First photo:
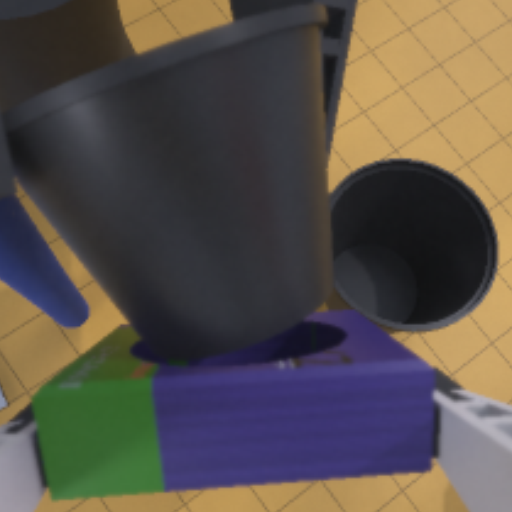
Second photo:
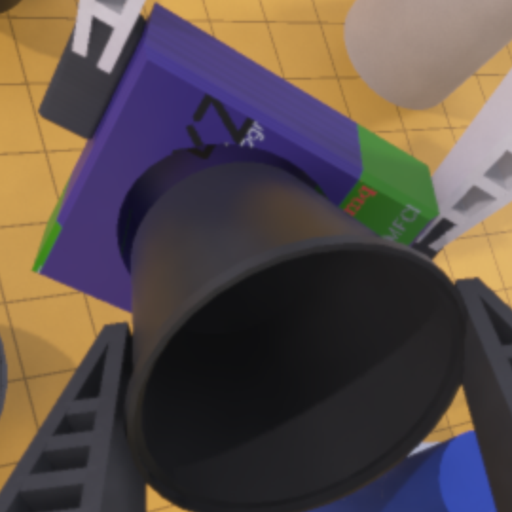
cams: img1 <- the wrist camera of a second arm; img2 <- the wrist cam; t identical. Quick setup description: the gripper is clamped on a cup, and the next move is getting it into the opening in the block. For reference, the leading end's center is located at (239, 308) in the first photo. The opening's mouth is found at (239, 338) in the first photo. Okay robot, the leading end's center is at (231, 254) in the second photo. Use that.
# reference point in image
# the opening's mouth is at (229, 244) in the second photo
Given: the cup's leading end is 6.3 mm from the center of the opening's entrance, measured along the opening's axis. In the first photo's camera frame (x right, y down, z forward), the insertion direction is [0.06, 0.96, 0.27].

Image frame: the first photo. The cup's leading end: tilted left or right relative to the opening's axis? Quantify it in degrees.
16° right

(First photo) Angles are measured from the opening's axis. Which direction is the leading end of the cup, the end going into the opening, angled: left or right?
right

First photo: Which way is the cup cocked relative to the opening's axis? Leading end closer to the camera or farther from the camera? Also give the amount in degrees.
11° farther

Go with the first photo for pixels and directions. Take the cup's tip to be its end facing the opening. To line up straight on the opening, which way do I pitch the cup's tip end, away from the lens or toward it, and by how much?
Toward the lens, 11°

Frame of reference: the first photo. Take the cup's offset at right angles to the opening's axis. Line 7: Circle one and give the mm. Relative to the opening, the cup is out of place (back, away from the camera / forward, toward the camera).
Forward, toward the camera, 2 mm

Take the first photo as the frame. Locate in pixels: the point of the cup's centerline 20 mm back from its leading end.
(201, 207)

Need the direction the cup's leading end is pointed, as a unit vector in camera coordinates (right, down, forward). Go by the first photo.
[0.31, 0.83, 0.45]

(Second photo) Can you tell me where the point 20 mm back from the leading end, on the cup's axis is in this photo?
(265, 318)

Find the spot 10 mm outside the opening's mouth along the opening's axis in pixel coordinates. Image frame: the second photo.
(227, 276)

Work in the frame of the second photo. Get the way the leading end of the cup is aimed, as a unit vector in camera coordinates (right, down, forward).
[-0.36, -0.66, 0.66]

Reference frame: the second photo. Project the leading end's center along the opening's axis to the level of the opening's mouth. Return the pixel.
(232, 235)

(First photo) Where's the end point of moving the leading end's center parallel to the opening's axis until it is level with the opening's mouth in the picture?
(242, 340)
